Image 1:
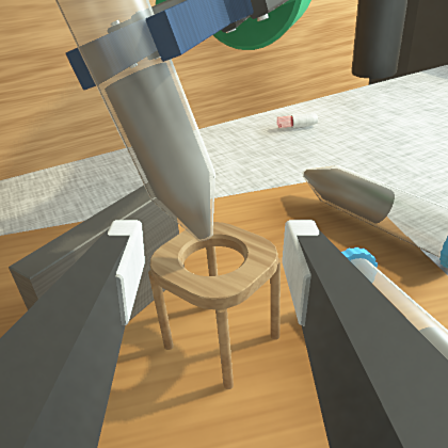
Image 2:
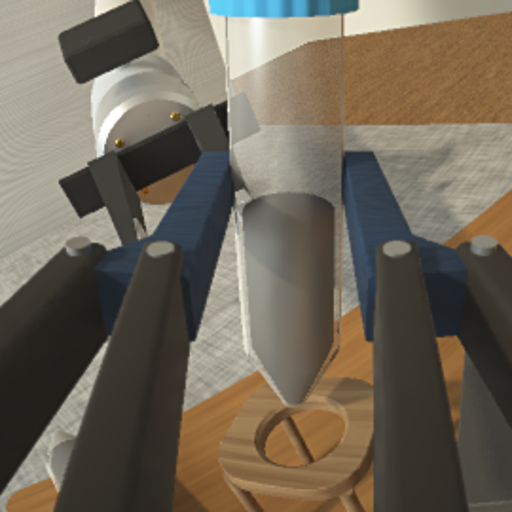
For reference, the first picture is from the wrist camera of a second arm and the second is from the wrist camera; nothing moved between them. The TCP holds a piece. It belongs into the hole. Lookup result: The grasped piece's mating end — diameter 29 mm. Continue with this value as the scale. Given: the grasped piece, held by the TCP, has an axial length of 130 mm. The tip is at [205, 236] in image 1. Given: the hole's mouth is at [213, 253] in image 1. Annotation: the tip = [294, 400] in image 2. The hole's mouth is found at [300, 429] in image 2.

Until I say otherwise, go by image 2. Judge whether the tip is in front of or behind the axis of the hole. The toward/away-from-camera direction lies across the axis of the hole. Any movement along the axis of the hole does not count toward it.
behind
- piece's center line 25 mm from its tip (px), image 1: [183, 187]
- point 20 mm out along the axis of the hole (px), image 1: [209, 217]
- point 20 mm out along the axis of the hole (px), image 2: [281, 392]
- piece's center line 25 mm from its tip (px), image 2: [292, 345]
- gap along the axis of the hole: 11.7 mm
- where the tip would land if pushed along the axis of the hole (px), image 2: [305, 421]
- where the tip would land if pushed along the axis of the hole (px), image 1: [207, 257]
